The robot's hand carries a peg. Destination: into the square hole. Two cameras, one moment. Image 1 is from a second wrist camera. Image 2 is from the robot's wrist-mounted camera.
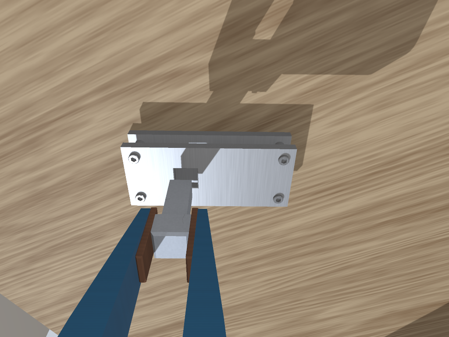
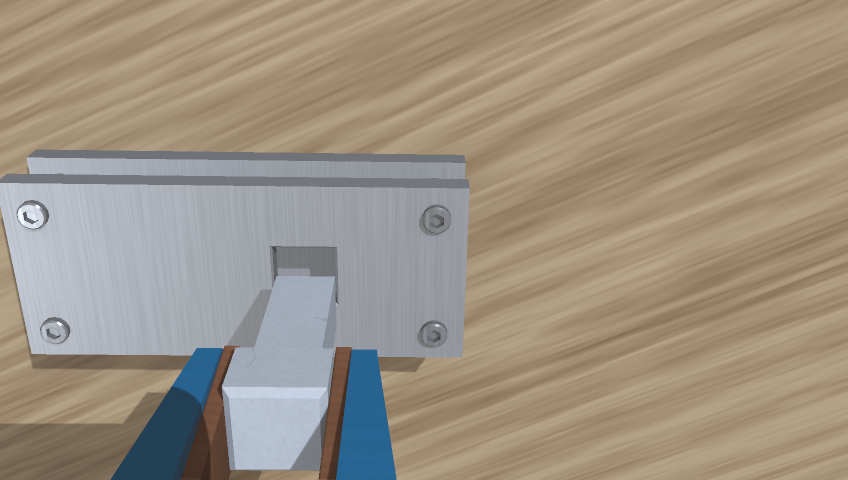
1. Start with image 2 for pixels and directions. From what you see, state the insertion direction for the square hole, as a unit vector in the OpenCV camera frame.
[-0.01, -0.43, 0.91]
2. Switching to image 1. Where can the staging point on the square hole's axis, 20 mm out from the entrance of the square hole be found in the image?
(181, 205)
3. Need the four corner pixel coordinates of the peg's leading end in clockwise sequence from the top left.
(169, 179), (191, 179), (192, 196), (171, 196)
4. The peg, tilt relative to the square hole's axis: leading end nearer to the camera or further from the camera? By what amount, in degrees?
0 degrees
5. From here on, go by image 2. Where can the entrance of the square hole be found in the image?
(304, 276)
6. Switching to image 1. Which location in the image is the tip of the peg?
(181, 188)
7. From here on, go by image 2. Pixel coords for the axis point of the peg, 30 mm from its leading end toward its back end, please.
(282, 409)
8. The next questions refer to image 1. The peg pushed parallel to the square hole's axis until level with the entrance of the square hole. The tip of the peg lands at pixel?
(183, 177)
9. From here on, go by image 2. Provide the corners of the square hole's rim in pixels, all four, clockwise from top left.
(271, 248), (335, 248), (336, 303), (275, 303)
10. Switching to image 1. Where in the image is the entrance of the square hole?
(186, 178)
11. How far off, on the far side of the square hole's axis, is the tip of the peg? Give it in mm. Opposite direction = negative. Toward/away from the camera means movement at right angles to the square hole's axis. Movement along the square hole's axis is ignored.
0
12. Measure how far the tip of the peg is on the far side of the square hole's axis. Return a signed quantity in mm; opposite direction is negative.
0
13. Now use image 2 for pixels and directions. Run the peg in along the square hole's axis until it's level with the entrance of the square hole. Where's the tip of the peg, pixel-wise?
(312, 278)
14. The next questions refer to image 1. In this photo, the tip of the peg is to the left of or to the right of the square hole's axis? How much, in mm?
left, 1 mm
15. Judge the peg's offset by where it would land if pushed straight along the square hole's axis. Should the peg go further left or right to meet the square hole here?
right
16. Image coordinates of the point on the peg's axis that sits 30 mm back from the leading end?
(172, 236)
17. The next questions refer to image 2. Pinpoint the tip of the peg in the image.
(307, 301)
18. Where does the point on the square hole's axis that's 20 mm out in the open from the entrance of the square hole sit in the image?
(290, 335)
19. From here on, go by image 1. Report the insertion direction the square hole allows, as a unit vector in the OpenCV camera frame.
[-0.01, -0.55, 0.84]
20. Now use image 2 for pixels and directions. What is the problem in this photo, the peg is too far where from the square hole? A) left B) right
B
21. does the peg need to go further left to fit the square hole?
yes
